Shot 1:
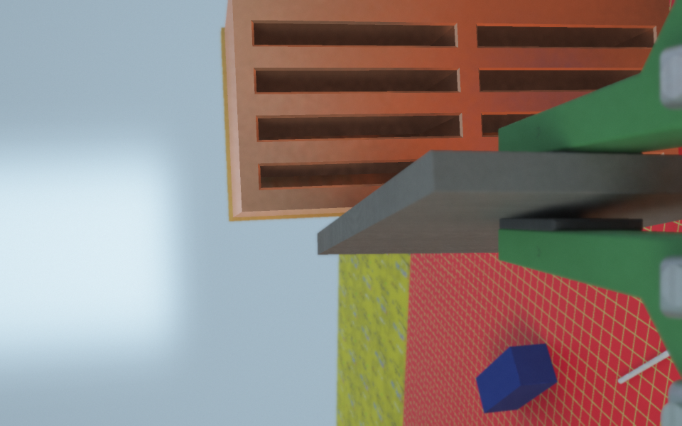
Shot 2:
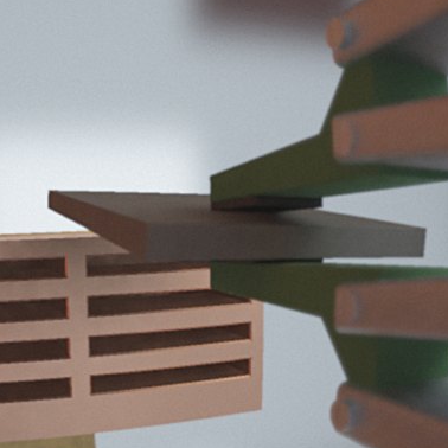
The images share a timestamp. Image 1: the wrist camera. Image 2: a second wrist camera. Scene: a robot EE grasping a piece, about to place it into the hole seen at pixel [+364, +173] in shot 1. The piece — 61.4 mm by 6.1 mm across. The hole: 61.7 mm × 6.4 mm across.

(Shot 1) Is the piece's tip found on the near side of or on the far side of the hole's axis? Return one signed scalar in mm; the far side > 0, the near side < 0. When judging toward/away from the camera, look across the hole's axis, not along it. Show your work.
Shot 1: tip at (421, 243), hole at (364, 173)
Shot 2: tip at (138, 200), hole at (172, 261)
Let g be the gap along the axis, d the offset away from shot 1's camera, and s the offset downward in shot 1
s ≈ 22.8 mm
In shot 1 it looks 8.0 mm out along the axis: 0.25 g + 0.94 d - 0.22 s = 8.0
In shot 2 it looks -14.3 mm out along the axis: 0.36 g - 0.89 d - 0.28 s = -14.3
Solving: g = 7.4 mm, d = 11.9 mm
Answer: 11.9
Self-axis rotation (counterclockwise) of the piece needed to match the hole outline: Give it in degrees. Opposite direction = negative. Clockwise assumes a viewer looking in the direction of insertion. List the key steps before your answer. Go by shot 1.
Across its tip, its midline runs from (421, 232) to (422, 253)
Matched to the hole, that would run from (420, 232) to (422, 253)
So it's rolled about 2° clockwise
Answer: 2
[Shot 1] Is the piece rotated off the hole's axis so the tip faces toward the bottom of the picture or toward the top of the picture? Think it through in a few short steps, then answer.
Tip at (421, 243)
50 mm back along its center line: (492, 219)
If it were straight, that would be at (493, 245)
The difference has a component of 25.6 px toward the top of the picture
At about 4.57 px/mm, that's 25.6 / 4.57 = 5.6 mm
Its rear end leans asin(5.6 / 50) = 6° that way, so its tip points toward the bottom of the picture
Answer: Down
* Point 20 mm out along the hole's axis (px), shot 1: (382, 166)
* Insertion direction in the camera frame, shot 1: [-0.20, 0.03, 0.98]
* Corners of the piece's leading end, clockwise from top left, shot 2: (47, 189), (222, 194), (221, 211), (47, 208)
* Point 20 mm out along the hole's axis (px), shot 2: (195, 265)
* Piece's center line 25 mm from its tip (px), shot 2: (164, 206)
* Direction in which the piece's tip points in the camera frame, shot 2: [-0.20, -0.15, 0.97]
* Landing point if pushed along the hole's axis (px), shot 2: (132, 201)
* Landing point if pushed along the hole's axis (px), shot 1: (414, 242)
